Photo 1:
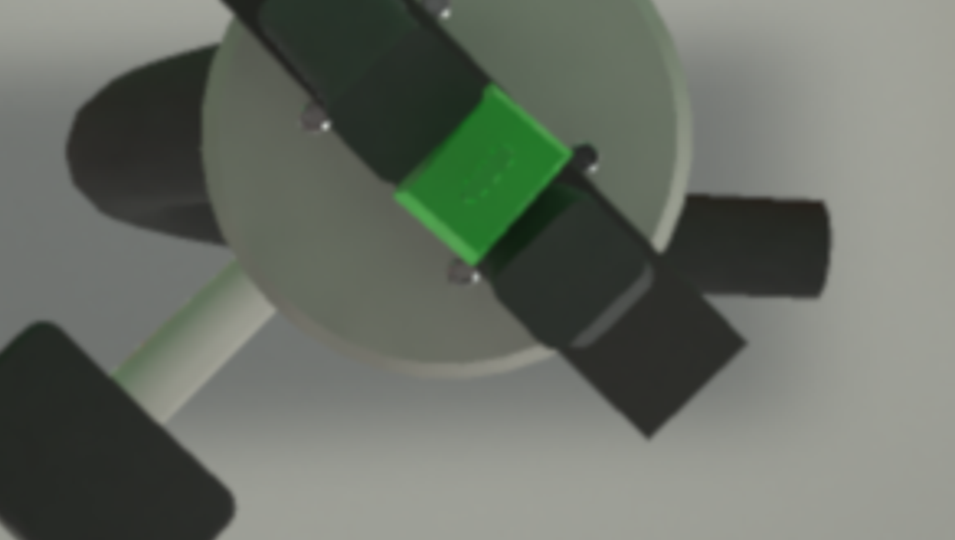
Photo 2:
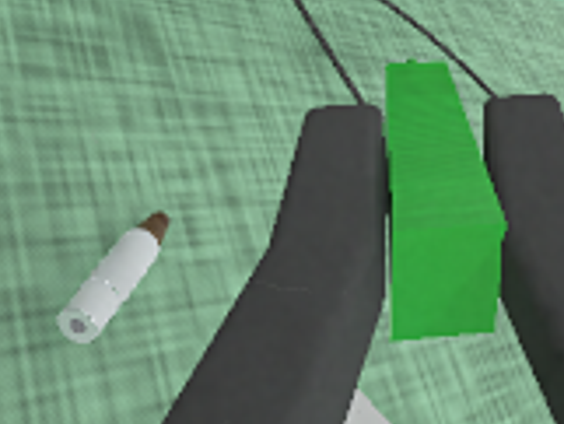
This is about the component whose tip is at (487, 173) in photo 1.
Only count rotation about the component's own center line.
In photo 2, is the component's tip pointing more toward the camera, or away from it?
away
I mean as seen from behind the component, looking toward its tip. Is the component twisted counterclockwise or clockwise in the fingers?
clockwise
